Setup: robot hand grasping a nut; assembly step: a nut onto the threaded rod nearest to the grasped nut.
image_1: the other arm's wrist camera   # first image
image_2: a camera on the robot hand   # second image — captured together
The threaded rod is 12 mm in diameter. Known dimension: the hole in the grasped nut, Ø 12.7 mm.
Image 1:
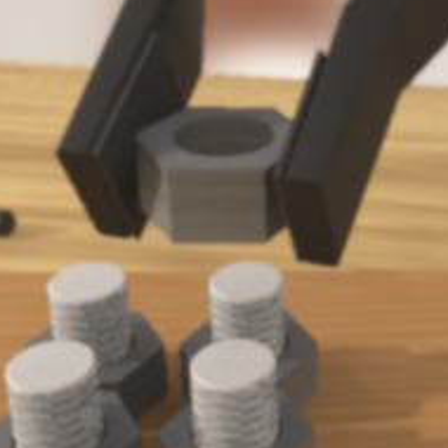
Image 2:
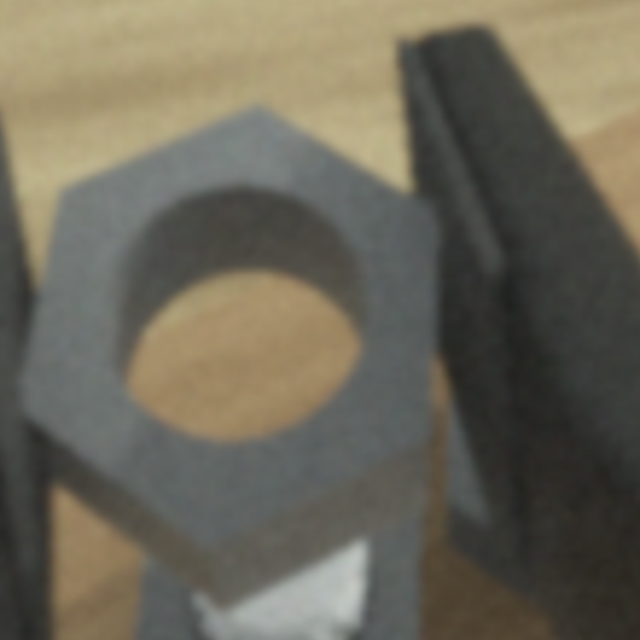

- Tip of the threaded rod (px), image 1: [233, 361]
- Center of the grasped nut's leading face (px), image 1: [227, 208]
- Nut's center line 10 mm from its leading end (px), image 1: [224, 137]
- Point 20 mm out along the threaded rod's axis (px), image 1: [228, 234]
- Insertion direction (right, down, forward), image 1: [-0.04, 0.92, 0.39]
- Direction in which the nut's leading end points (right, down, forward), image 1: [-0.04, 0.92, 0.39]
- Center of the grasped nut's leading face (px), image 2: [248, 387]
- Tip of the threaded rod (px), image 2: [270, 531]
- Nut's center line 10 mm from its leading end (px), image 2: [235, 306]
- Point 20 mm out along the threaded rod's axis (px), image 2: [251, 411]
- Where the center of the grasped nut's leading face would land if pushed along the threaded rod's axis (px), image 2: [270, 533]
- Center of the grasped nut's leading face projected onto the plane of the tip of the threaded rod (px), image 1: [233, 361]
